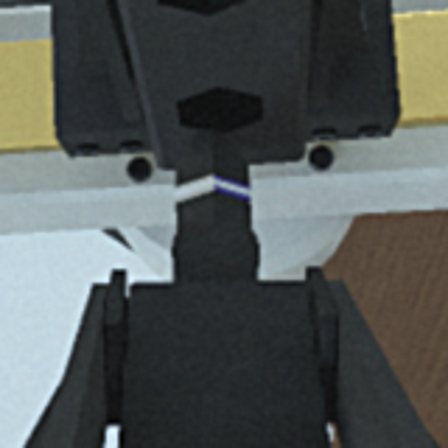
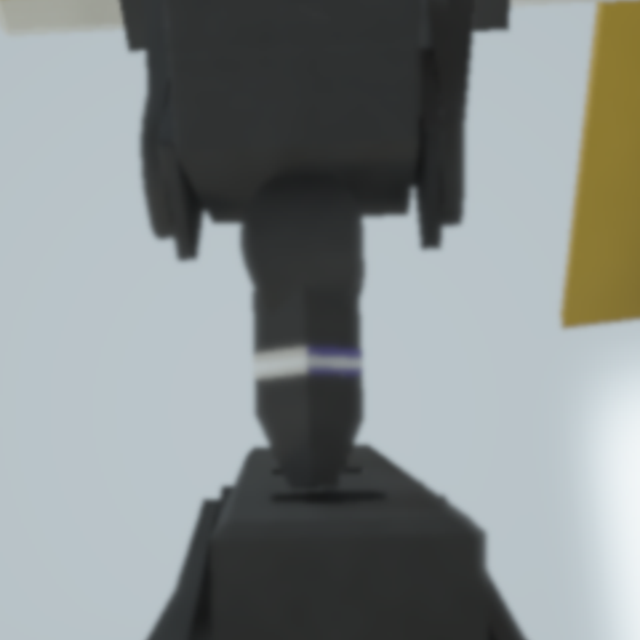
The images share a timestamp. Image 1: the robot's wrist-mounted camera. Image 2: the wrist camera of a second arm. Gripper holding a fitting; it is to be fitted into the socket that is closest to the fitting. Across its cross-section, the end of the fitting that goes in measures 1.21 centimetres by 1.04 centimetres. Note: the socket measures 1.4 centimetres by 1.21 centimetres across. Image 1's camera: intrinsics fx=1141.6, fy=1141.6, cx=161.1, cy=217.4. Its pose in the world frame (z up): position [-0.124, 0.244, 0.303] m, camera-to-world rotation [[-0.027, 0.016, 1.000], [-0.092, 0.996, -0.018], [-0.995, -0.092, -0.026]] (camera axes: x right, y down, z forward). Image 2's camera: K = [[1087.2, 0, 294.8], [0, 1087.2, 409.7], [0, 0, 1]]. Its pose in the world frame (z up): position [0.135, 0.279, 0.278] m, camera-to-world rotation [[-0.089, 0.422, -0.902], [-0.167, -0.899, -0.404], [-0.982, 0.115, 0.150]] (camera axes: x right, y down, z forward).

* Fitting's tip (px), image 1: [210, 139]
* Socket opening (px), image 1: [220, 111]
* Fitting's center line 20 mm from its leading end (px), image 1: [214, 257]
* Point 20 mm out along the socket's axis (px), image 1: [226, 240]
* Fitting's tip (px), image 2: [313, 486]
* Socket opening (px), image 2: [329, 496]
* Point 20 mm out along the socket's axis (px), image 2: [324, 301]
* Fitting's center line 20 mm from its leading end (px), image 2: [307, 285]
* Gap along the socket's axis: 2 mm
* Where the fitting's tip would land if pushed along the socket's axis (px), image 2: [313, 502]
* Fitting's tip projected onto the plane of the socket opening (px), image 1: [210, 129]

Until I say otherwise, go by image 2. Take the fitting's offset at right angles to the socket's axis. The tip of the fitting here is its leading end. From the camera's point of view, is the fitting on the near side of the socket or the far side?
The near side.

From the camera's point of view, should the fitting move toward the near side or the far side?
Toward the far side.

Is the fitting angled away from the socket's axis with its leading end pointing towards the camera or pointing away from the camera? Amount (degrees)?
8 deg towards

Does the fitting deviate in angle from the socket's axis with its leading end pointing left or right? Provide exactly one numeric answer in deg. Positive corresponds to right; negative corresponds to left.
+1

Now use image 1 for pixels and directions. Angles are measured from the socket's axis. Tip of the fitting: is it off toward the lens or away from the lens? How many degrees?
Away from the lens, 8°
